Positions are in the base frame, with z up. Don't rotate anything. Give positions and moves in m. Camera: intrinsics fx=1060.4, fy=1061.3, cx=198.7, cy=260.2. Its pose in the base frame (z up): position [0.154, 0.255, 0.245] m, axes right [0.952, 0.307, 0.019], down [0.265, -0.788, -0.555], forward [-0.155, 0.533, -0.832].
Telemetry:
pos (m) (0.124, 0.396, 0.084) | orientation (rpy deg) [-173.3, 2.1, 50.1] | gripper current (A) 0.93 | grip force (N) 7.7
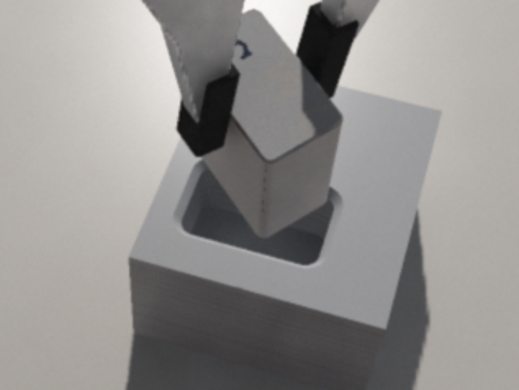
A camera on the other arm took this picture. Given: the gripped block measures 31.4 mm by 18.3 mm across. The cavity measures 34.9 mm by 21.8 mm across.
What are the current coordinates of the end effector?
(0.124, 0.396, 0.084)
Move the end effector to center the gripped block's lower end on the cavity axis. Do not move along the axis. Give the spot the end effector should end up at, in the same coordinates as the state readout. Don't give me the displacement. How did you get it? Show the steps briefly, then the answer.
Now at (0.124, 0.396, 0.084)
Move by (0.000, 0.006, 0.000)
x: 0.124 + 0.000 = 0.124
y: 0.396 + 0.006 = 0.402
z: 0.084 + 0.000 = 0.084
Answer: (0.124, 0.402, 0.084)
